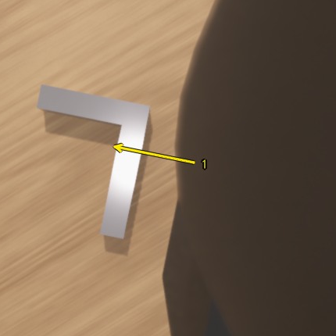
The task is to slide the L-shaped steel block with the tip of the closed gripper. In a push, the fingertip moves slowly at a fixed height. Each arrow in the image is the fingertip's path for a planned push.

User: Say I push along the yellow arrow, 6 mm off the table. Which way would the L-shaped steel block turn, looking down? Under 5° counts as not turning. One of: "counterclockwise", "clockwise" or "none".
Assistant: none
